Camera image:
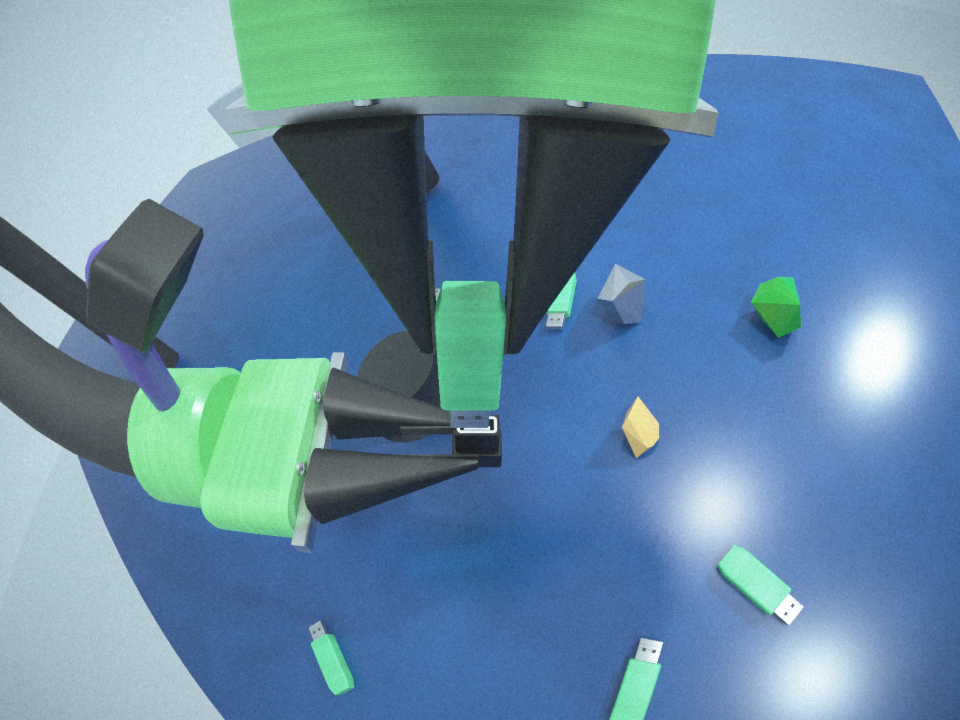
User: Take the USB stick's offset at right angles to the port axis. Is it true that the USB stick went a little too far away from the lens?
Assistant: No
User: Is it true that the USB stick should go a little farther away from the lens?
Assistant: Yes
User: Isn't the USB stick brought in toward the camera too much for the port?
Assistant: Yes
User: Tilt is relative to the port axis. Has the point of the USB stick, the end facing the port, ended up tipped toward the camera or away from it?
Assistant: Toward the camera
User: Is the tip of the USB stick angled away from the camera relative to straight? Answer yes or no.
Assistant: no
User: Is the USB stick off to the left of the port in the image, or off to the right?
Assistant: It's off to the left.
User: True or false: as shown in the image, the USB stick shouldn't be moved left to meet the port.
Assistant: True
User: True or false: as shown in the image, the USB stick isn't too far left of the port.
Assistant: False
